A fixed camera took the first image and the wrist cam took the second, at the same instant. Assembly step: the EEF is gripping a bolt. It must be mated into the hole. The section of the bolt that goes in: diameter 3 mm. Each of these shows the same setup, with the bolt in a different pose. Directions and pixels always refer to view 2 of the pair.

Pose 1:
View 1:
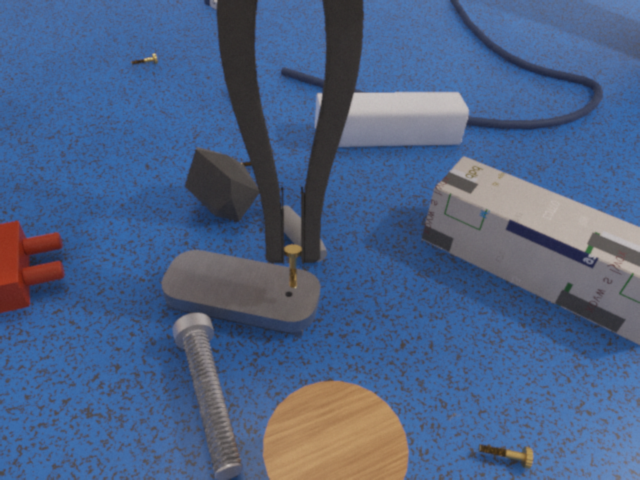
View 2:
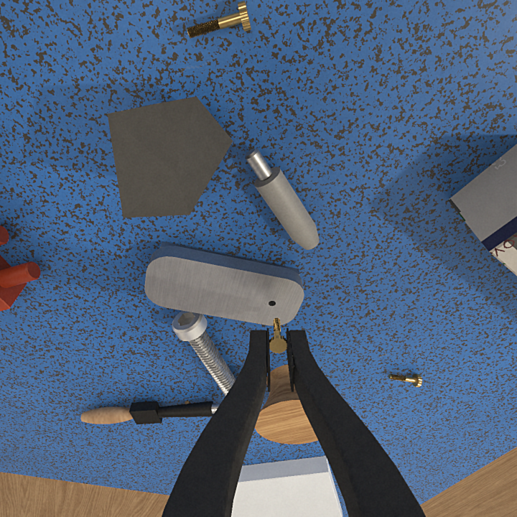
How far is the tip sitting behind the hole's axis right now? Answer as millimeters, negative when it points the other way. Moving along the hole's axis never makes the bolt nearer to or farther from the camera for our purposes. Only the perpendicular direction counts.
2
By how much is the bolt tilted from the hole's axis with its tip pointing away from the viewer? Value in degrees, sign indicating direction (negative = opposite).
15
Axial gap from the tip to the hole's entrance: 8 mm

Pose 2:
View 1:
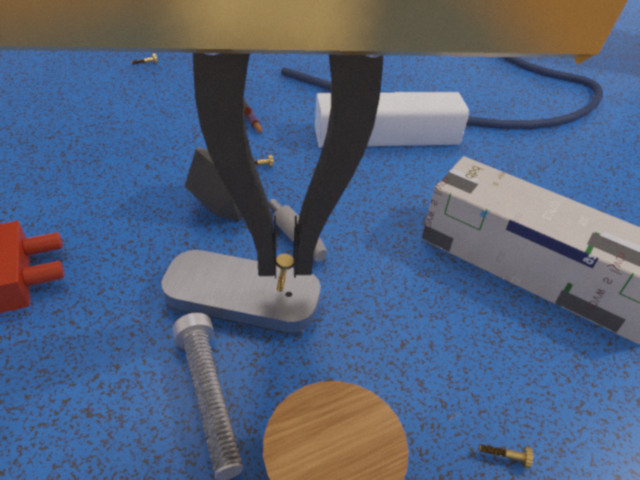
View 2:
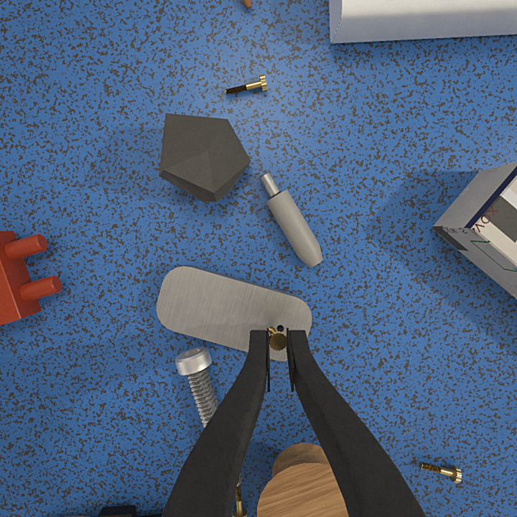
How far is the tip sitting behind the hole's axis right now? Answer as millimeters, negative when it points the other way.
-1
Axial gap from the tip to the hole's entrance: 3 mm

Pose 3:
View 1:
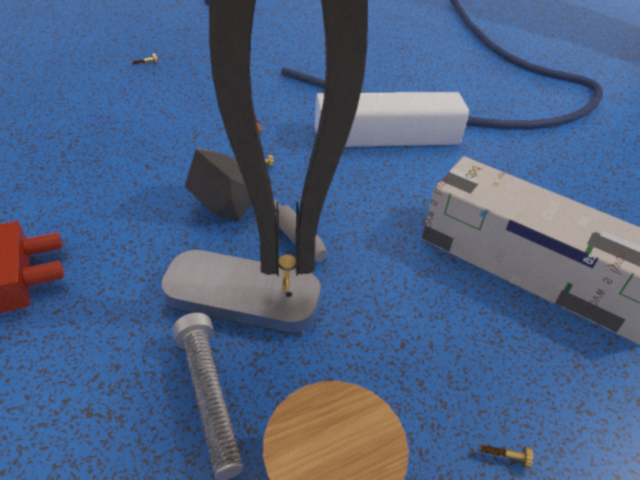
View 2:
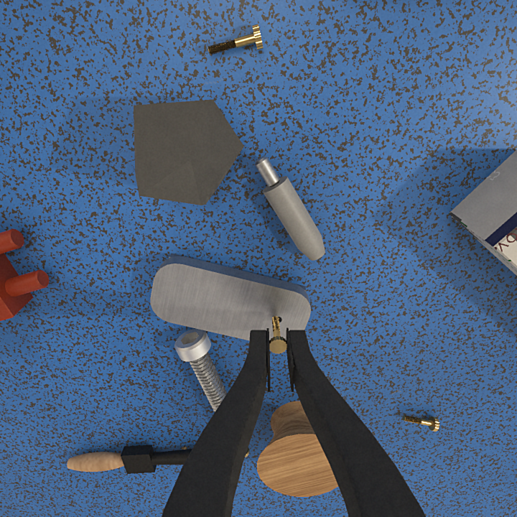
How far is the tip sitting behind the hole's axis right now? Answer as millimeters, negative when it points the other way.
-2
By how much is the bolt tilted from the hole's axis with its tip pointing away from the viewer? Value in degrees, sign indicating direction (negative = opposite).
-2
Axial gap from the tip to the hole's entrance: 2 mm

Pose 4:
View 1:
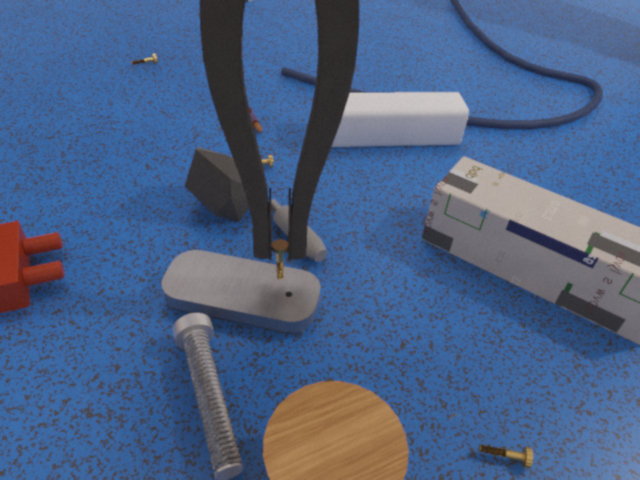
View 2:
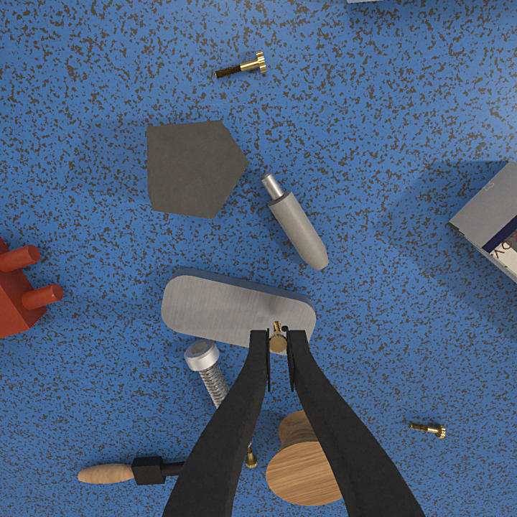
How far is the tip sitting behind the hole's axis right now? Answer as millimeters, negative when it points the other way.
-6
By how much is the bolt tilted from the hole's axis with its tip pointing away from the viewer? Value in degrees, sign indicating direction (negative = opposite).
7
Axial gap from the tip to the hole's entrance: 5 mm

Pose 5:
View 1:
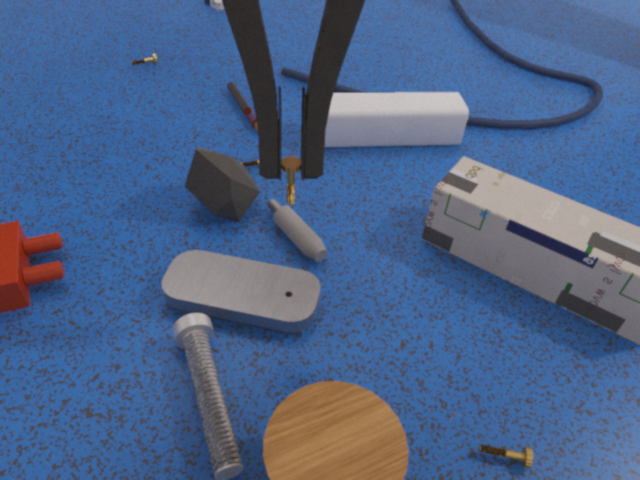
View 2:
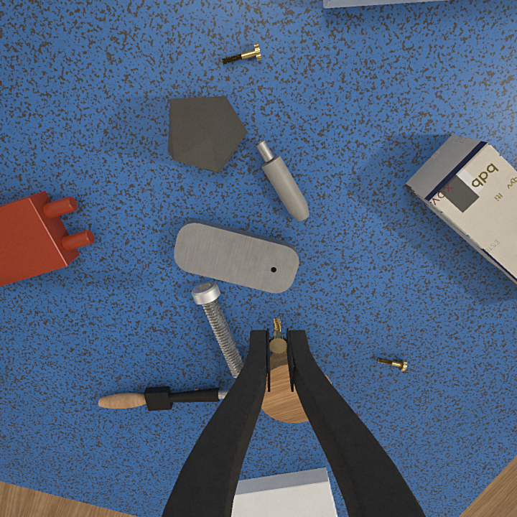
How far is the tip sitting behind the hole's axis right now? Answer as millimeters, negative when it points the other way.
0
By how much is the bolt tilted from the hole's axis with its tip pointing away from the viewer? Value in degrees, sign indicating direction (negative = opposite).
0
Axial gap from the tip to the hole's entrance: 51 mm

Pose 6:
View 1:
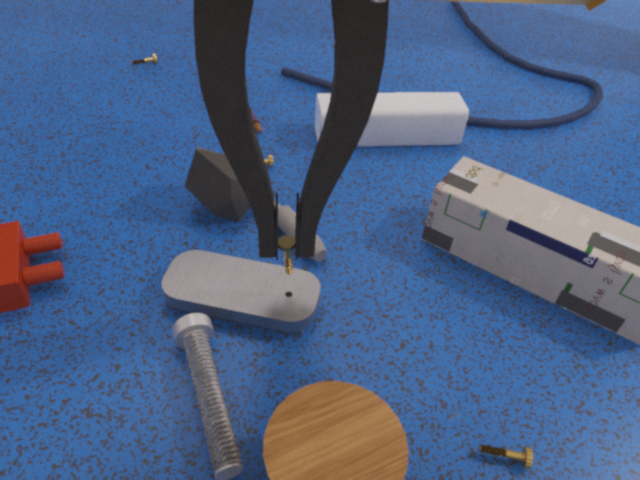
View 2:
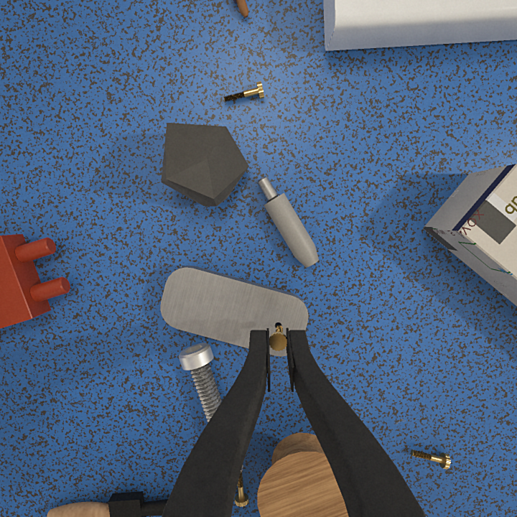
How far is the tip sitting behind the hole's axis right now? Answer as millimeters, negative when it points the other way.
-2
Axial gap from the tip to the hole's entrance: 12 mm
